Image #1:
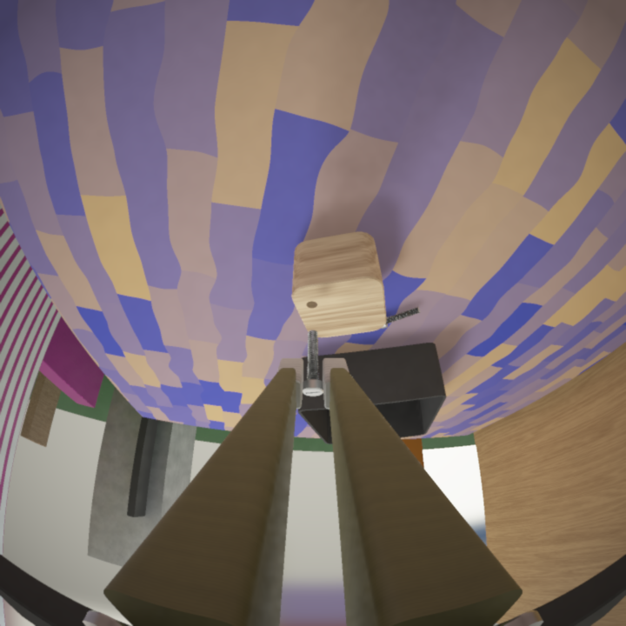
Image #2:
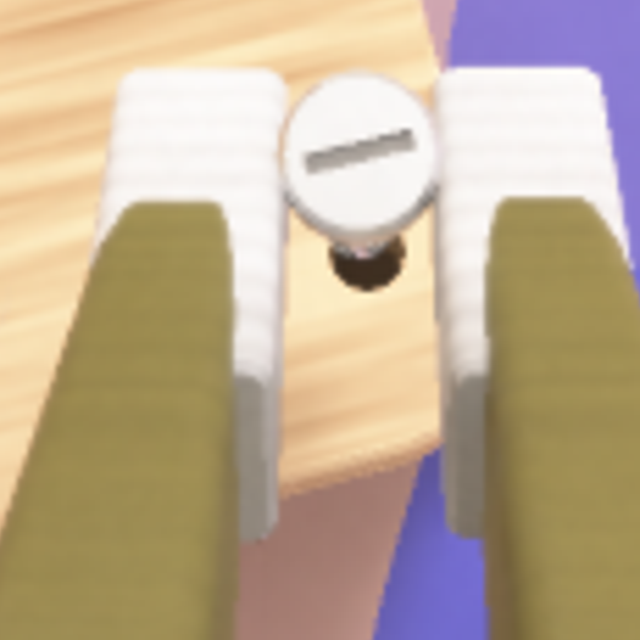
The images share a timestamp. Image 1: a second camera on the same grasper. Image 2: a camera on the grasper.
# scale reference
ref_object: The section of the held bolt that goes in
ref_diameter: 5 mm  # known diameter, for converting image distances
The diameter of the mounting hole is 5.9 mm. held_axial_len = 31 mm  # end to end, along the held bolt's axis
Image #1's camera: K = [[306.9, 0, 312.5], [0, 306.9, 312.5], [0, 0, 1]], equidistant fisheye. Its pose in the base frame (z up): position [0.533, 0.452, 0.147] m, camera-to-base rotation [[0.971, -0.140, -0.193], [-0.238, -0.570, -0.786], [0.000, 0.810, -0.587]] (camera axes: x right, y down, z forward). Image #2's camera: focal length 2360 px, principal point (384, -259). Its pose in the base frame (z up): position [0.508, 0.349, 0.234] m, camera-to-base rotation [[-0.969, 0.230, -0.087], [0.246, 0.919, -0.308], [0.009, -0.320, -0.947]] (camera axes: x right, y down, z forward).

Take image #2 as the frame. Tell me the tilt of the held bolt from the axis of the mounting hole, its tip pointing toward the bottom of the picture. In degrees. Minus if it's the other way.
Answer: 0.0
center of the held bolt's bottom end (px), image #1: (312, 332)
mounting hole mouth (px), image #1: (311, 304)
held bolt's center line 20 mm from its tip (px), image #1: (312, 369)
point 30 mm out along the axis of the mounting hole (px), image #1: (311, 356)
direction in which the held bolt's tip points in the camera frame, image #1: [0.00, -0.81, 0.59]
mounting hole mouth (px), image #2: (367, 252)
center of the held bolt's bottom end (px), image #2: (359, 223)
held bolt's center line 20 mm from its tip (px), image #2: (359, 181)
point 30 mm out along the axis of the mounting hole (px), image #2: (368, 197)
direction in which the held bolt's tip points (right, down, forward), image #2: [-0.01, 0.32, 0.95]
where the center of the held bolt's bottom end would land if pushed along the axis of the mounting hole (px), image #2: (359, 251)
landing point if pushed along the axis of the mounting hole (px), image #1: (312, 304)
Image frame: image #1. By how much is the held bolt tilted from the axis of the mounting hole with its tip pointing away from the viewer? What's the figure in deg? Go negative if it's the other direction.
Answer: 0.0
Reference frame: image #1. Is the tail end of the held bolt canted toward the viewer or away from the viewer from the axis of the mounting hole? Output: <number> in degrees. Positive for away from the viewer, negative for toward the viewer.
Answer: 0.0
